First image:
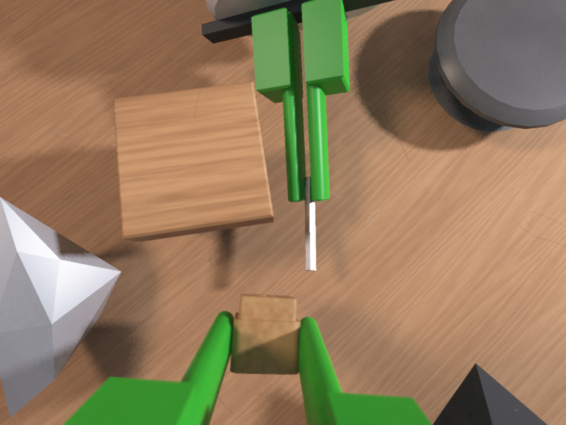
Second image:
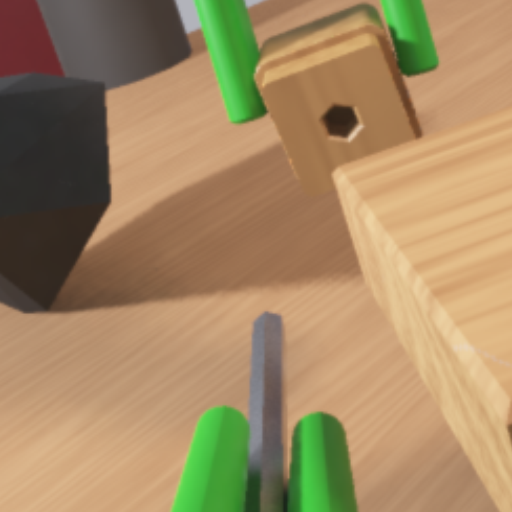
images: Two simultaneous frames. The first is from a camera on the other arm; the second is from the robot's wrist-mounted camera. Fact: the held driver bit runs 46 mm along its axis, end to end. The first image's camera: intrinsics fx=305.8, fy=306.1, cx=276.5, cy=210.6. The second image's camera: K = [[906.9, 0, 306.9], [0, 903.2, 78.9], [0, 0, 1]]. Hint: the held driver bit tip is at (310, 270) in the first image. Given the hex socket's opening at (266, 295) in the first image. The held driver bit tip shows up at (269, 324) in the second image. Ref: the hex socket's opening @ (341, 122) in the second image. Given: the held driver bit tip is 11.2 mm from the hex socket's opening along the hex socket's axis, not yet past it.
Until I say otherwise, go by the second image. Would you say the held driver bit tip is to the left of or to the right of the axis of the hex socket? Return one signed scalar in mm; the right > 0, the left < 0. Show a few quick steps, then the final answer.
Leading end at (269, 324), hex socket at (341, 122)
Gap along the axis ≈ 11.2 mm
Pushed straight in, it lands at (272, 288)
Its miss has a component of 66.0 px to the left
Scale that way ≈ 6.02 px/mm
Offset = 66.0 / 6.02 = 11.0 mm
Answer: -11.0

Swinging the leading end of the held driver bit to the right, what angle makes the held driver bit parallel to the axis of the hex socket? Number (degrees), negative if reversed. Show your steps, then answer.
Leading end at (269, 324)
30 mm back along its center line: (267, 451)
If it were straight, that would be at (258, 454)
The difference has a component of 8.8 px to the right
At about 7.83 px/mm, that's 8.8 / 7.83 = 1.1 mm
Its back end leans asin(1.1 / 30) = 2° that way, so its leading end points to the left
Answer: +2

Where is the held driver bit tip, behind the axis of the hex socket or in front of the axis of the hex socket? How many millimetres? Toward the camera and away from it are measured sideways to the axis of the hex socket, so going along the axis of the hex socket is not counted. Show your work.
The second image: leading end at (269, 324), hex socket at (341, 122)
The first image: leading end at (310, 270), hex socket at (266, 295)
Let g be the gap along the axis, d the offset away from the second image's camera, and s the offset to the right in the second image
s ≈ -11.0 mm
In the second image it looks 31.2 mm out along the axis: 0.34 g + 0.93 d + 0.1 s = 31.2
In the first image it looks 12.4 mm out along the axis: 1.0 g + 0.05 d + 0.02 s = 12.4
Solving: g = 11.1 mm, d = 30.7 mm
Answer: 30.7 mm behind

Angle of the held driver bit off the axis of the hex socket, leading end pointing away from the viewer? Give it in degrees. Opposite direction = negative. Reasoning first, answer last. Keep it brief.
If it were straight, the held driver bit would be seen about 32° from end-on
It's seen about 31° from end-on
Its back end leans 32 - 31 = 1° toward the viewer, so its leading end points away from the viewer
Answer: +1
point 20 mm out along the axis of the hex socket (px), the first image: (269, 243)
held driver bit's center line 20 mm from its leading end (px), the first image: (309, 228)
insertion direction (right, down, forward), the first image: [-0.05, 0.97, -0.22]
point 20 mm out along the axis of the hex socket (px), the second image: (345, 171)
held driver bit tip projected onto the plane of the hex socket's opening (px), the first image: (309, 295)
